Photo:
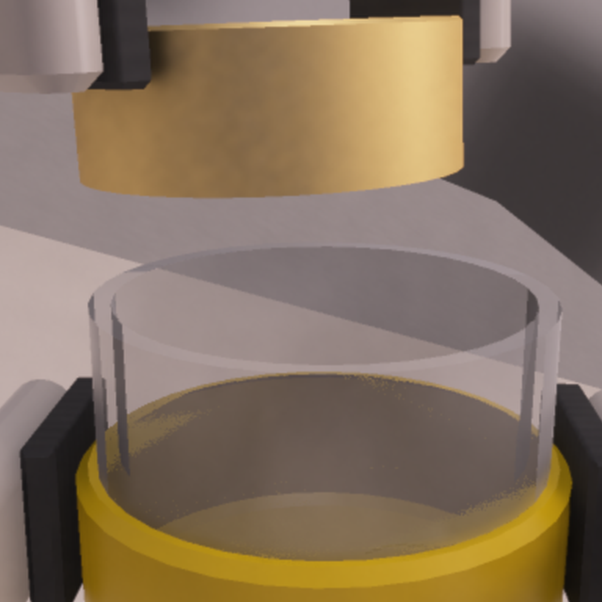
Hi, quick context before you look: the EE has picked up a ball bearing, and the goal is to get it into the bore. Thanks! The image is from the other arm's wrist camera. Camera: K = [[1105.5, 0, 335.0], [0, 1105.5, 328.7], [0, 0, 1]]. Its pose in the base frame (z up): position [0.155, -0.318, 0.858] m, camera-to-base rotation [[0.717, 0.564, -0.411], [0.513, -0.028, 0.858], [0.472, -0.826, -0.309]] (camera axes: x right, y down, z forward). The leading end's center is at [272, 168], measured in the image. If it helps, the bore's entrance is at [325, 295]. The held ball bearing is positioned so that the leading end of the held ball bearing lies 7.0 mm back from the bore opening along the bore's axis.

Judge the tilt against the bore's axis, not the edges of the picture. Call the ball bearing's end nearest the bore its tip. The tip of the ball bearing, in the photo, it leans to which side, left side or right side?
right
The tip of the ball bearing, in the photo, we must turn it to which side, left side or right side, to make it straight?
left
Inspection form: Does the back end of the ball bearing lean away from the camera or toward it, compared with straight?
The back end leans 2° away from the camera.
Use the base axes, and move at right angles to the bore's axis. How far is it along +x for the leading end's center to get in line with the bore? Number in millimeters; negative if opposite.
8
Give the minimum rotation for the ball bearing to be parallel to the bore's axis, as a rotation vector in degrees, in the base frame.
[0, 3, 1]
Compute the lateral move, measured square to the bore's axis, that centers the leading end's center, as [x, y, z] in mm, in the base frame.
[8.0, -5.5, 2.3]
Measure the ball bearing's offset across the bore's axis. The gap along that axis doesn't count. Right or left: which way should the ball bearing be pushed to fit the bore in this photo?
It should be pushed to the right.
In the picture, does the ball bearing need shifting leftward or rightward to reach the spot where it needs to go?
It needs shifting rightward.
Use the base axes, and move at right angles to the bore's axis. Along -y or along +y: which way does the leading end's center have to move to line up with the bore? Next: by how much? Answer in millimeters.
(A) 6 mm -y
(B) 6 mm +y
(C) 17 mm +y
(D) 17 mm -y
A
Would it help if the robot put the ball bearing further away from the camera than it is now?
No
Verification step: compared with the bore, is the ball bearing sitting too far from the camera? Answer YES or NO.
YES
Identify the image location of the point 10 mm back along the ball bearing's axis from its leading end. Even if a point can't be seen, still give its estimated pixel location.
[266, 28]
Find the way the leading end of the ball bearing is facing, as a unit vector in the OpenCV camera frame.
[0.03, 0.96, 0.26]
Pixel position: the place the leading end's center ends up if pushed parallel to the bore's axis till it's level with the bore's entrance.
[273, 261]
